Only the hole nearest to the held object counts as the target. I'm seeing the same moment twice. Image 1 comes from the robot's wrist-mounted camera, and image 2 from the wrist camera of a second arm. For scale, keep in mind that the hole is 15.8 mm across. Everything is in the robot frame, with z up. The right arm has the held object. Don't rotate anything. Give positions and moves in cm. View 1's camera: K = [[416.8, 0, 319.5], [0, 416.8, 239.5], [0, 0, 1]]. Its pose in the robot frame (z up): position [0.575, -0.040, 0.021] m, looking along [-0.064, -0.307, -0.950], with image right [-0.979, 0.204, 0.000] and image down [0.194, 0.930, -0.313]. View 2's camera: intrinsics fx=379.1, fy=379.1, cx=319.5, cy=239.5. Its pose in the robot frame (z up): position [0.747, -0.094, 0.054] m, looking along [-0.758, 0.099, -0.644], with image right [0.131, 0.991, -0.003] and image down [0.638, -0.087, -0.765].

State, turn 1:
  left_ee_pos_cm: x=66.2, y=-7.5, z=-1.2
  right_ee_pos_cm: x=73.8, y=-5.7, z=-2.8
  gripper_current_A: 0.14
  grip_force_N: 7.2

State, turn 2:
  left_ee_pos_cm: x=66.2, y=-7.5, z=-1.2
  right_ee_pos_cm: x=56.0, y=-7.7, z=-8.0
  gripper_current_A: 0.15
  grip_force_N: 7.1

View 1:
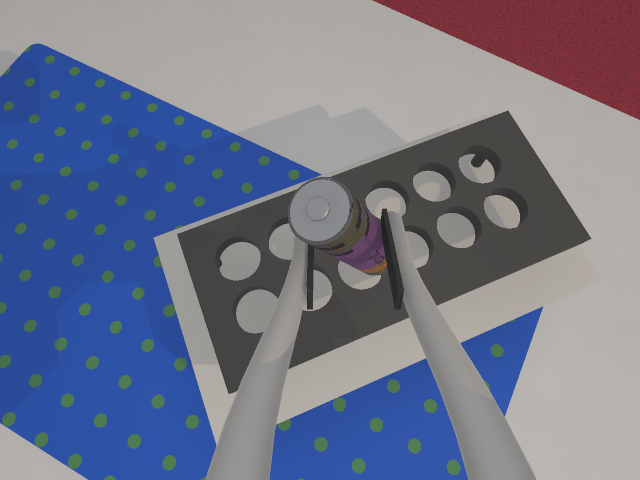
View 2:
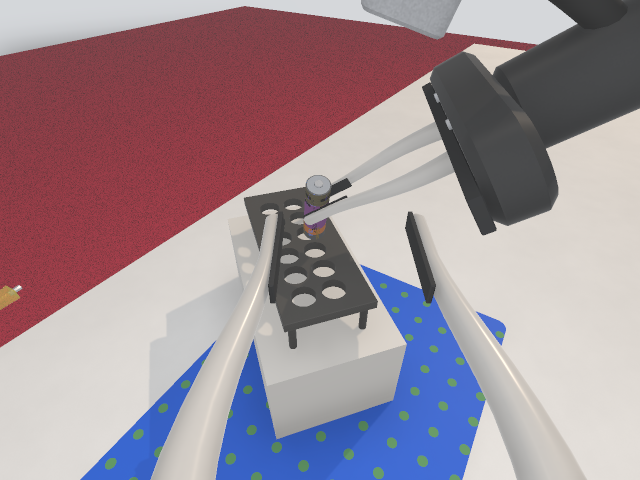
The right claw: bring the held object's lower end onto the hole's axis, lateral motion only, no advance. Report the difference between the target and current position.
x=0.3, y=0.0, z=0.0
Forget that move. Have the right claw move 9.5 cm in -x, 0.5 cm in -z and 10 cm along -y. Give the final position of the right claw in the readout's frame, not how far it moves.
x=46.5, y=-17.7, z=-8.5
